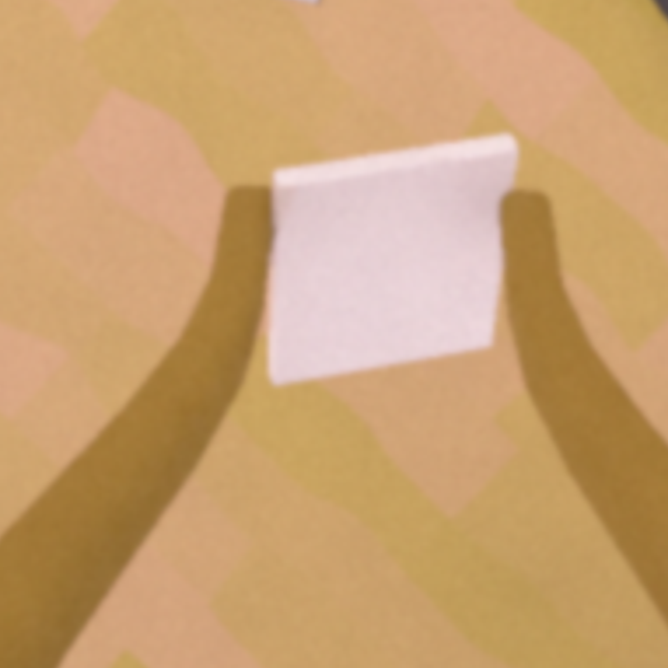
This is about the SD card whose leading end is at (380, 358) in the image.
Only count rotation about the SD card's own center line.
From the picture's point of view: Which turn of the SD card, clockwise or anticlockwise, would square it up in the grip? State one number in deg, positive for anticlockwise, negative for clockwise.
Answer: -15.2
